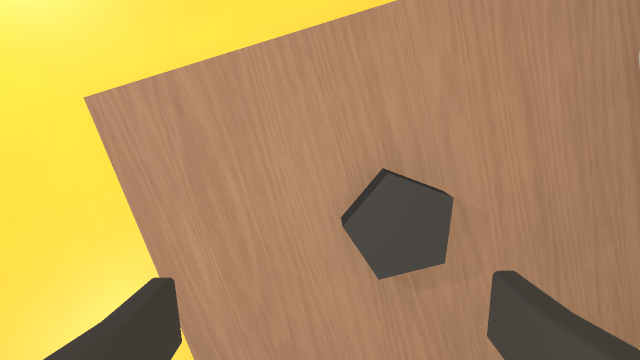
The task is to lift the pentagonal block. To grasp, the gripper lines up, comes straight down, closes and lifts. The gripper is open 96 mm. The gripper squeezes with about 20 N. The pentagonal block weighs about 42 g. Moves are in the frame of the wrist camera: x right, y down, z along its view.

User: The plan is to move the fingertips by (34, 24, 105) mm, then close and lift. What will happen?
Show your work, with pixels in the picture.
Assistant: Open fingertips: (305, 282) and (456, 279)
Their height above the table: 7 mm
Way in: clear.
The fingers overlap it by 10 mm from their tips.
They meet a corner or a slope.
That's too steep for friction to hold.
Answer: It slips out as the fingers close.

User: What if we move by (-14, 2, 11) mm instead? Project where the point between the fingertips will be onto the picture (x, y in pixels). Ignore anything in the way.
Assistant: (292, 301)

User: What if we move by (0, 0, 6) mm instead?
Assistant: (332, 301)

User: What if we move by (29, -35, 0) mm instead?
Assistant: (428, 195)

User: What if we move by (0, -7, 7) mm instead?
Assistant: (332, 280)

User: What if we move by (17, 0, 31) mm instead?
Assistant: (372, 278)

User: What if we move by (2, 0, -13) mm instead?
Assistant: (343, 328)

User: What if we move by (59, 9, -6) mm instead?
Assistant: (537, 347)
